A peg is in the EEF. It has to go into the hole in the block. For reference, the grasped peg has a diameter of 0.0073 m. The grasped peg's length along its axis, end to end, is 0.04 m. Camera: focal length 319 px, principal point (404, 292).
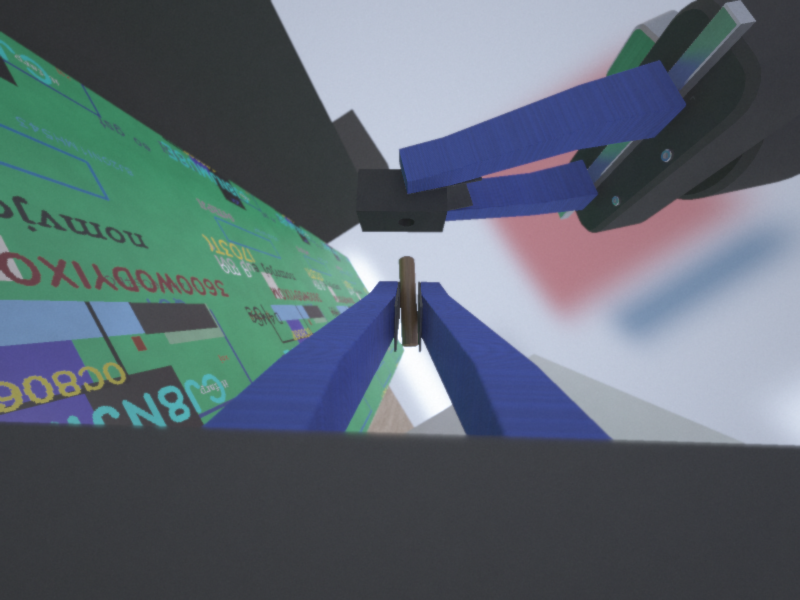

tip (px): (406, 258)
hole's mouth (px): (406, 222)
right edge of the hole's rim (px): (414, 222)
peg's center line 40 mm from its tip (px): (410, 346)
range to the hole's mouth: 14.9 cm
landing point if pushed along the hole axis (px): (406, 227)
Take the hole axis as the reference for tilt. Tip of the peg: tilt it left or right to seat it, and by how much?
Right by 3°
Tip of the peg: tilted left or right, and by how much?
Left by 3°
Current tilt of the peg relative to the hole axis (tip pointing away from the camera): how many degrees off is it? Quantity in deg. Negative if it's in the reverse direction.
-1
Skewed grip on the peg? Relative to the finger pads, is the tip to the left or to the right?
left
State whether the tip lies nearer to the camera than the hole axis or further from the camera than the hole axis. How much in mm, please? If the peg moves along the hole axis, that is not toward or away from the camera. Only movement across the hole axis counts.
further, 5 mm
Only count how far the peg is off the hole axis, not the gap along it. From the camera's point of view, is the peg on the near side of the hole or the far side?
The far side.
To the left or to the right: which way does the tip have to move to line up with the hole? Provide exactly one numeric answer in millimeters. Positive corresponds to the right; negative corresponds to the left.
0
